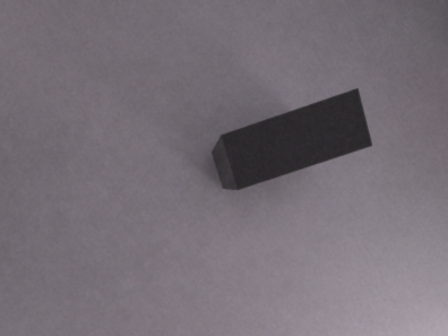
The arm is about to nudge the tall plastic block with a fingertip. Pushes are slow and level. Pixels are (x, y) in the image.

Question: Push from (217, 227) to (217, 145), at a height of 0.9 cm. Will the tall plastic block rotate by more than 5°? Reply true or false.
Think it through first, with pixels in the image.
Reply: In the image, it goes mostly up.
The center of mass is at (275, 149). Projected to the push's height, it's at (263, 154).
The push's line passes left of the center of mass.
Pushing up, left of the center of mass, turns it clockwise.
Answer: true
